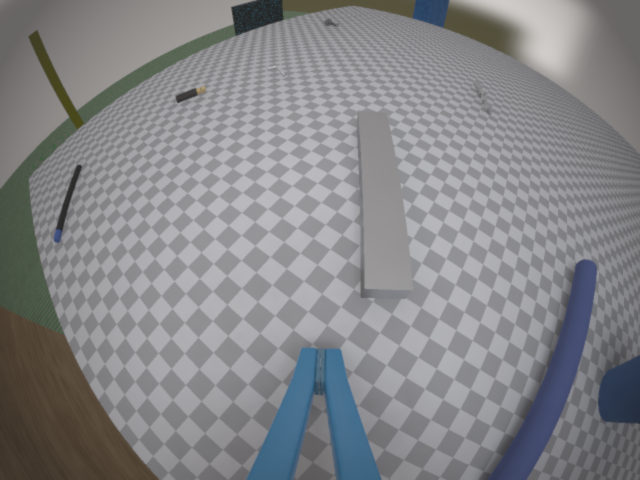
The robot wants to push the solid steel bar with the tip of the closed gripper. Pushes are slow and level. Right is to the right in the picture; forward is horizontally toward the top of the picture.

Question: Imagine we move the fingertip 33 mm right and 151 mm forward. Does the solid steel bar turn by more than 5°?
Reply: No
